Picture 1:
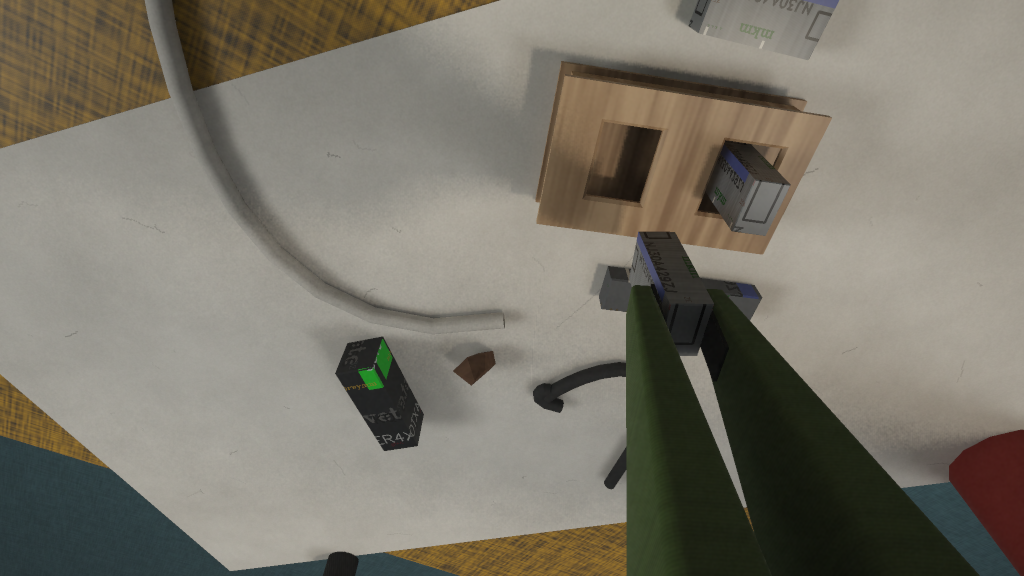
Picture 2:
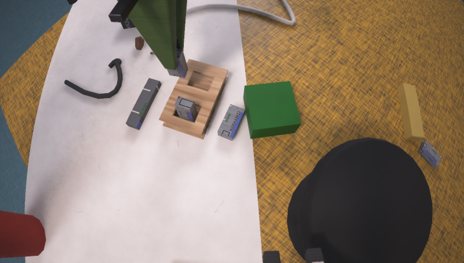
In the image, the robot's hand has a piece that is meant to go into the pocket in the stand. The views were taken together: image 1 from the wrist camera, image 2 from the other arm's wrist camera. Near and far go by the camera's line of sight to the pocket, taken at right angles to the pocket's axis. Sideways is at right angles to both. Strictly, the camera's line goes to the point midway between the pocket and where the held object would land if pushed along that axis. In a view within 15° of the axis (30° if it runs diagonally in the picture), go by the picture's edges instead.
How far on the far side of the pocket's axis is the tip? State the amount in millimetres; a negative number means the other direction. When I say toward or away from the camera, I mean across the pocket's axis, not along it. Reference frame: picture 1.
19.7
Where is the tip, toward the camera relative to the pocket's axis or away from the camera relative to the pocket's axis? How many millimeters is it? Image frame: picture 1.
Away, 19.7 mm
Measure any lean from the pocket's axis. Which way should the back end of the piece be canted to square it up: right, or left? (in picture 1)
It should be canted left.
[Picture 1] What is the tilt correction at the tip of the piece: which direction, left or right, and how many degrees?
Right, 2°
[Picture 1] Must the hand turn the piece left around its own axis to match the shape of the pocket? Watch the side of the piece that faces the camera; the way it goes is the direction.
No
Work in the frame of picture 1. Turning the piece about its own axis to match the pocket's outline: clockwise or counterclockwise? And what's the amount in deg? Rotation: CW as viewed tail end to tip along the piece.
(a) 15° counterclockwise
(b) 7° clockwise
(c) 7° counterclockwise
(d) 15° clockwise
b
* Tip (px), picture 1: (651,255)
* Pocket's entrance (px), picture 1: (623,165)
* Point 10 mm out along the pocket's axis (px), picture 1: (629,179)
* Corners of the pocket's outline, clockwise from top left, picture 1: (604,122), (664,131), (640,204), (586,196)
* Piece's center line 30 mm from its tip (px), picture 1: (679,320)
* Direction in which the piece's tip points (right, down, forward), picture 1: [-0.02, -0.59, 0.81]
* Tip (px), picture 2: (178,72)
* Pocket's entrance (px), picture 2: (200,80)
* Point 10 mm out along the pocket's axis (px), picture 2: (199,75)
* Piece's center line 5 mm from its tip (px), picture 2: (177,69)
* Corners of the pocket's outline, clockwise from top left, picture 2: (193,71), (214,77), (207,90), (187,84)
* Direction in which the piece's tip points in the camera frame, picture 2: [0.00, 0.30, 0.95]
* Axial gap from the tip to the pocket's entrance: 22.4 mm
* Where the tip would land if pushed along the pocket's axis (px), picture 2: (182,83)
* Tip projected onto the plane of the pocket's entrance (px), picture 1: (637,219)
